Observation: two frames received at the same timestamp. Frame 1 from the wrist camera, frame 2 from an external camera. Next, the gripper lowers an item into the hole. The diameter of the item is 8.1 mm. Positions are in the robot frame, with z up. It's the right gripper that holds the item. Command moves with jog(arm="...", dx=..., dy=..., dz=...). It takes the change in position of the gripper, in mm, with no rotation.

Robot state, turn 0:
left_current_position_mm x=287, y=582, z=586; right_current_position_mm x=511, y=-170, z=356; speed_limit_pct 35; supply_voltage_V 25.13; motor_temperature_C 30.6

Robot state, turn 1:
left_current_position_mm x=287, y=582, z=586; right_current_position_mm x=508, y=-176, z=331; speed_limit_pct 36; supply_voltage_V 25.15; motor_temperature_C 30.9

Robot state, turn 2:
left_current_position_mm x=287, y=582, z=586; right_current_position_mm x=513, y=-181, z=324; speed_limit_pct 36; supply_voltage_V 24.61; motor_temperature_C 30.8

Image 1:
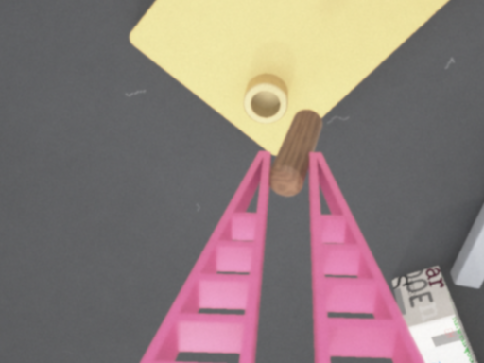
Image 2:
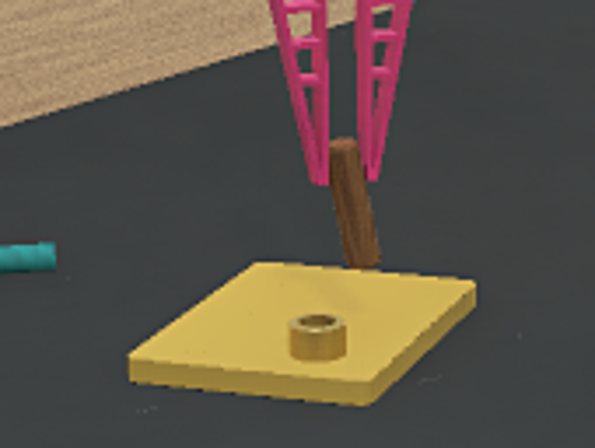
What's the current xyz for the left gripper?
x=287, y=582, z=586
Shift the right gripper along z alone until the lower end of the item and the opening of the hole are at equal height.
jog(arm="right", dx=0, dy=0, dz=-12)
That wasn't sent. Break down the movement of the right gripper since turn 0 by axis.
x=2, y=-11, z=-32
